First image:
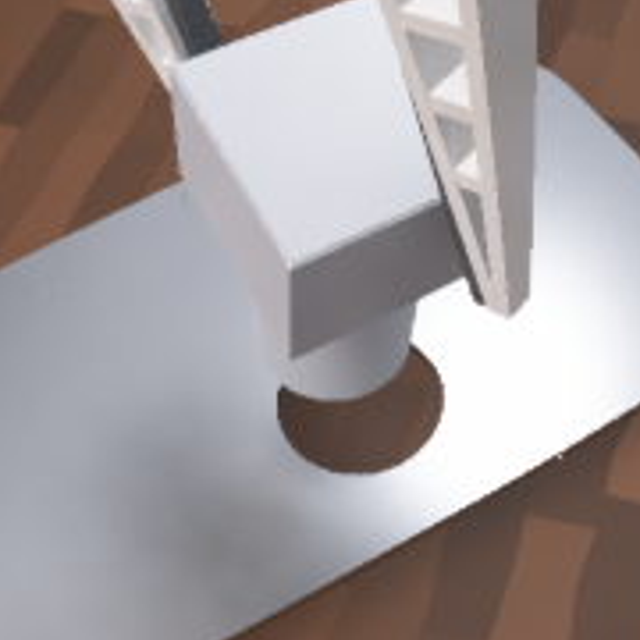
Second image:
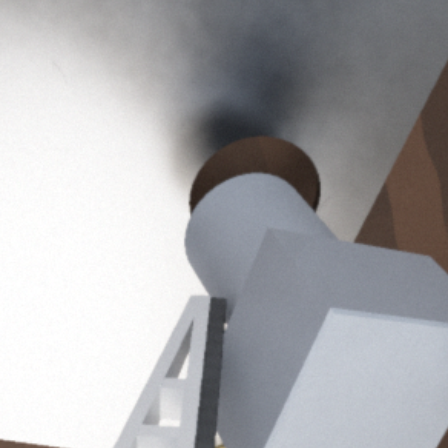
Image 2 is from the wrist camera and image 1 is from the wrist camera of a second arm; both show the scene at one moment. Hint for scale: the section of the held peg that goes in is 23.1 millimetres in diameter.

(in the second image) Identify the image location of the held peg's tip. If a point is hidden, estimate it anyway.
[245, 232]
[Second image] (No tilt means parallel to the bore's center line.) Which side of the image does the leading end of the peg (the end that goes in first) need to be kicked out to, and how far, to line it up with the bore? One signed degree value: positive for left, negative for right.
-9.2°
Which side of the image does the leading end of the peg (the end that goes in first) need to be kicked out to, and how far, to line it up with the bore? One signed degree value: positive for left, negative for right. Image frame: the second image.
-9.2°
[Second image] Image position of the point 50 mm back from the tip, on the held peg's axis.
[375, 408]
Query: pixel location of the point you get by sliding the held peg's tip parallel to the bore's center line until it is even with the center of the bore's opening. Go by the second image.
[231, 194]
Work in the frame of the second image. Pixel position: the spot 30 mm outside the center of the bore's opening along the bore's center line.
[293, 287]
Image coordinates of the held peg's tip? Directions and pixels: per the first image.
[332, 328]
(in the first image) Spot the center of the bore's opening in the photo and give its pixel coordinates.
[360, 399]
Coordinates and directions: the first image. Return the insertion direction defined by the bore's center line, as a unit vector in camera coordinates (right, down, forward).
[0.02, 0.61, 0.80]
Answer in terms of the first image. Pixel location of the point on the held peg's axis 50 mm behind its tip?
[348, 112]
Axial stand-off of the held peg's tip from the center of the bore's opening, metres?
0.014 m
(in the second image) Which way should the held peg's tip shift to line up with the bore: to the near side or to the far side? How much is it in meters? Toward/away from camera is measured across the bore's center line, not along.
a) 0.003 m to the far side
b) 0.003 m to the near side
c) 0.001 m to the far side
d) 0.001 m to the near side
a
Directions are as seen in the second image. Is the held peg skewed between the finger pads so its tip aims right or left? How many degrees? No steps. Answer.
Left, 23.2°
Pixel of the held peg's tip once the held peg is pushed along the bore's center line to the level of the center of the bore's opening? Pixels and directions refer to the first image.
[341, 378]
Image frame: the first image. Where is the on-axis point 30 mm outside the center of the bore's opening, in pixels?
[341, 283]
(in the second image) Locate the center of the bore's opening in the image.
[255, 198]
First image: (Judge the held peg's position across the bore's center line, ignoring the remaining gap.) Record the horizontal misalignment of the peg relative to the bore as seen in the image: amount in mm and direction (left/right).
2 mm left
